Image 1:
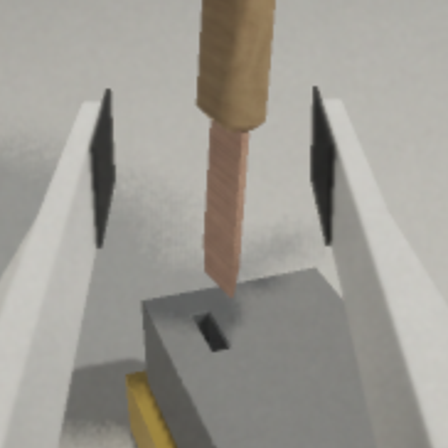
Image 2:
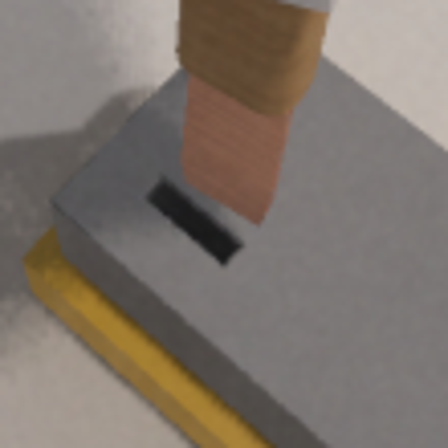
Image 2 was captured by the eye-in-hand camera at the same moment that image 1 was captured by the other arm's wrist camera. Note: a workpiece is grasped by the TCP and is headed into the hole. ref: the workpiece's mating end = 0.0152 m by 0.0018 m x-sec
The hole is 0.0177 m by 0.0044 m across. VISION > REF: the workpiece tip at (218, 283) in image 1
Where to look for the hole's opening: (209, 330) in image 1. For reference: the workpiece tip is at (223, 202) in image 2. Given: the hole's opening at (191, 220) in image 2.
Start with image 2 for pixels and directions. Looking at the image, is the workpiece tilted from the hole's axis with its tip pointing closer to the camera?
Yes
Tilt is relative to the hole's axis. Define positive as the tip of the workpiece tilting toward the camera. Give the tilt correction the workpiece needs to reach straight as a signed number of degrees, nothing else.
-3.2
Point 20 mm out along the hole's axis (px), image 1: (207, 262)
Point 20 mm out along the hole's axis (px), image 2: (189, 174)
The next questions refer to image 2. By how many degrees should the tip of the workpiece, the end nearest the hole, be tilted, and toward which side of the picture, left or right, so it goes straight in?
3.6° to the right
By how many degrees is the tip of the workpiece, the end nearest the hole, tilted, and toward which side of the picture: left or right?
3.6° to the left
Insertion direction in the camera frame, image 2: [-0.04, 0.55, 0.83]
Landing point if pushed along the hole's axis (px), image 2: (223, 240)
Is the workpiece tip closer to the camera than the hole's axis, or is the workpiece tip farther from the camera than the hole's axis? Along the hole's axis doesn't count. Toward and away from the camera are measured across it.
Closer
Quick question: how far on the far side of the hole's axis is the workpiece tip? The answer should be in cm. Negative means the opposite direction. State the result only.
-0.36
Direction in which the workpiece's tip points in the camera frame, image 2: [-0.10, 0.60, 0.80]
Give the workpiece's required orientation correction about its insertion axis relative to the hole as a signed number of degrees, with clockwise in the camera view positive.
9.1°
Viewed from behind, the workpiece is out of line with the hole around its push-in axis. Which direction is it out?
Counterclockwise
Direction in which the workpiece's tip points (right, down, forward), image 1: [-0.07, 0.93, 0.37]
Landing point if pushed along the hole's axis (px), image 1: (220, 342)
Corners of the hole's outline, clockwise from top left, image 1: (191, 314), (207, 311), (229, 347), (212, 350)
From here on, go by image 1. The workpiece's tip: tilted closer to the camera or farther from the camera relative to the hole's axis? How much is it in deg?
Closer, 0.9 deg
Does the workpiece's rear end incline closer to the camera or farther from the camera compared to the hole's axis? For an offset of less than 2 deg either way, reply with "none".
none
